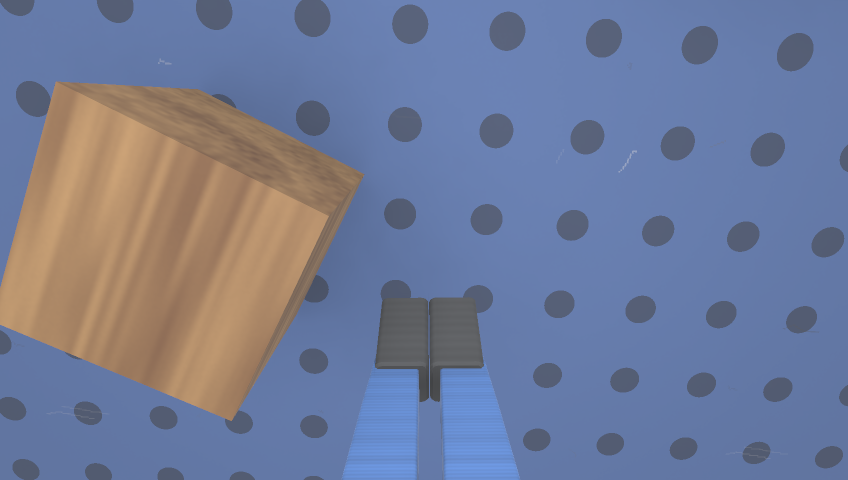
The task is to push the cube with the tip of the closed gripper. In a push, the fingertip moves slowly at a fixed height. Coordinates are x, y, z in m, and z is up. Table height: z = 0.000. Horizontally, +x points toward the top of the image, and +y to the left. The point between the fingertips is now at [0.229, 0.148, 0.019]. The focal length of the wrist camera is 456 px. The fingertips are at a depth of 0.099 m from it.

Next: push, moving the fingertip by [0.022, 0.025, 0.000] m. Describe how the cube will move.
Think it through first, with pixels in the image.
The push goes from [428, 315] to [307, 217].
In the image, it goes mostly left.
The center of mass is at [212, 233]. Projected to the push's height, it's at [217, 230].
The push's line passes above the center of mass.
Pushing left, above the center of mass, turns it counterclockwise.
Answer: It slides, and turns counterclockwise by about 20° (seen from above).
